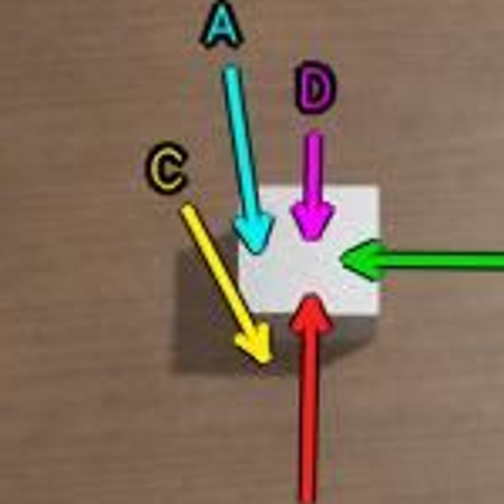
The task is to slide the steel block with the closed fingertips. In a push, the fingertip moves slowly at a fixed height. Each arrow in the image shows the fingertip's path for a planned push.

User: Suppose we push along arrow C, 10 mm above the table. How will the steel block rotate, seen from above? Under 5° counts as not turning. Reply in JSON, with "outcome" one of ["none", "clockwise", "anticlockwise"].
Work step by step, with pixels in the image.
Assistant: The push goes from (187, 210) to (263, 356).
In the image, it goes mostly down.
The center of mass is at (310, 265). Projected to the push's height, it's at (311, 272).
The push's line passes left of the center of mass.
Pushing down, left of the center of mass, turns it counterclockwise.
Answer: {"outcome": "anticlockwise"}
